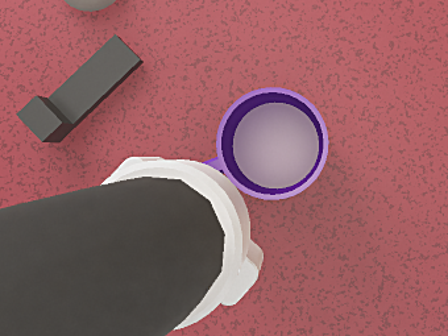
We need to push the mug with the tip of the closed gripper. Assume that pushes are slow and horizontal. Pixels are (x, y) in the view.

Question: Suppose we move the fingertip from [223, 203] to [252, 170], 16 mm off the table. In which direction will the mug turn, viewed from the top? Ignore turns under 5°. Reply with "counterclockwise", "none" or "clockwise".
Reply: none
